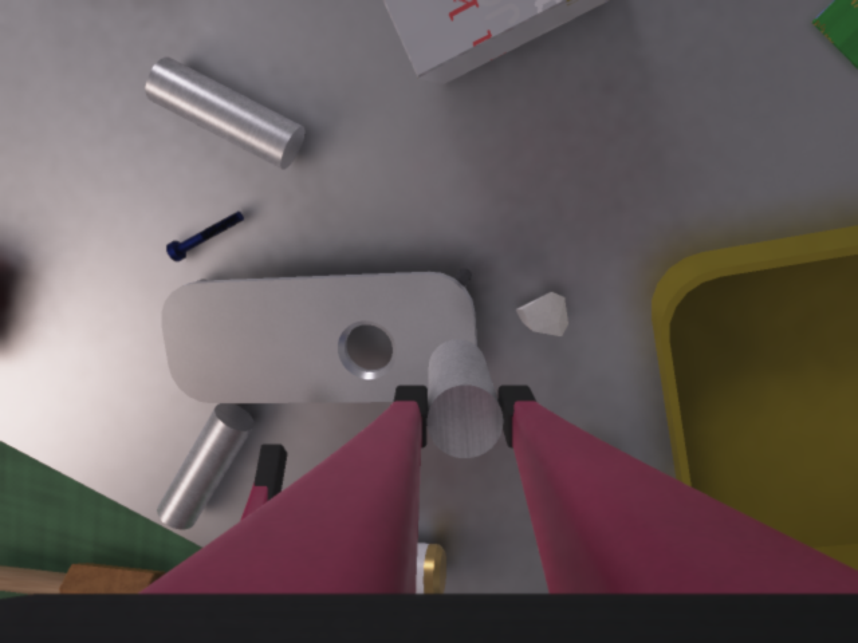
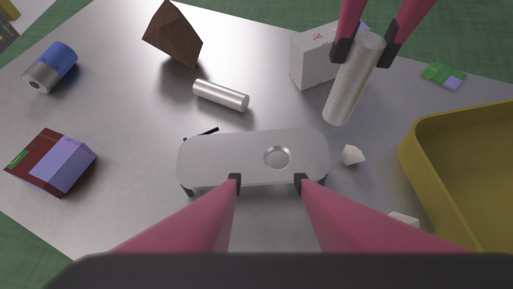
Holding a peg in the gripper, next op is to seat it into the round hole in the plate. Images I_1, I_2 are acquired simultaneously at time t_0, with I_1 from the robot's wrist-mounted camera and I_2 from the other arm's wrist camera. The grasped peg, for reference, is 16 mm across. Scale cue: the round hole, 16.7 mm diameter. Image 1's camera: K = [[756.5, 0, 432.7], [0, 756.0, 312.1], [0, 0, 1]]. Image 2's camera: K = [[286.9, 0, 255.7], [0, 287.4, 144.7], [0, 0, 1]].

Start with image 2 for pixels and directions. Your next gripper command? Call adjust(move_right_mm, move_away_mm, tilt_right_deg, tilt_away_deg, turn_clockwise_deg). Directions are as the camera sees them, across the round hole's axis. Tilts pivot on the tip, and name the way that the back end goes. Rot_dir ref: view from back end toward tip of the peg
adjust(-33.8, -13.0, -9, -7, 0)
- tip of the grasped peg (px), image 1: [457, 367]
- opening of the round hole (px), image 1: [366, 350]
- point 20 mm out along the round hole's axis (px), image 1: [350, 369]
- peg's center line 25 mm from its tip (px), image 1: [460, 390]
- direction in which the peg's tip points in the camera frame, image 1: [0.00, -0.15, 0.99]
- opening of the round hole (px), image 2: [277, 157]
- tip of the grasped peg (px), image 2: [335, 116]
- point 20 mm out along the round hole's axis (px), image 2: [277, 141]
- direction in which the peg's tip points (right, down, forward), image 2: [-0.10, 0.62, 0.78]
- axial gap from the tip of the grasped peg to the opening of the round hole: 36 mm
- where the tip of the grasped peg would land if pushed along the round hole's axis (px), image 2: [327, 147]
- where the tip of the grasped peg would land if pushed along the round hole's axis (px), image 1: [473, 332]
